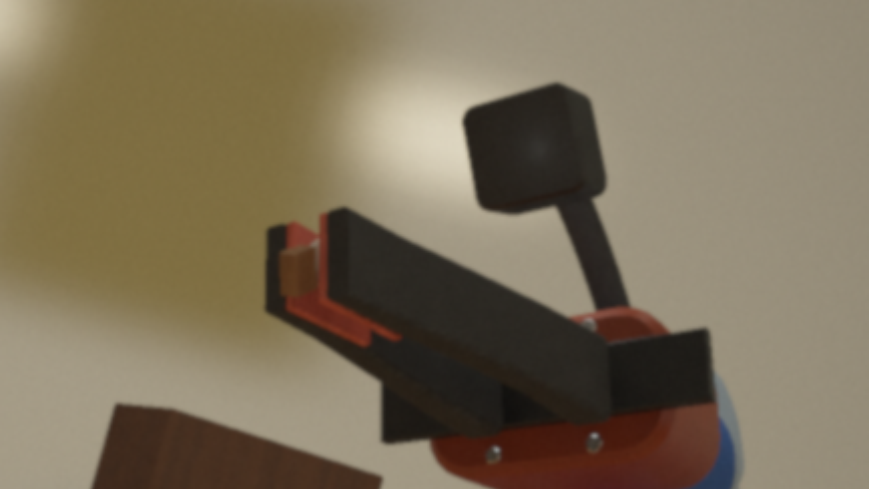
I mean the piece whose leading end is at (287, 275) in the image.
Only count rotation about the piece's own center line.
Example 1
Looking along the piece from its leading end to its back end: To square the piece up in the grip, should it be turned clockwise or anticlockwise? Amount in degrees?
anticlockwise, 17.7 degrees

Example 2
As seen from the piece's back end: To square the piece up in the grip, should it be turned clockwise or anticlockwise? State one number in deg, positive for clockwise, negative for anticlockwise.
+17.7

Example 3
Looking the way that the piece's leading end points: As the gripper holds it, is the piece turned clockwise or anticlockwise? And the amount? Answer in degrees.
anticlockwise, 17.7 degrees
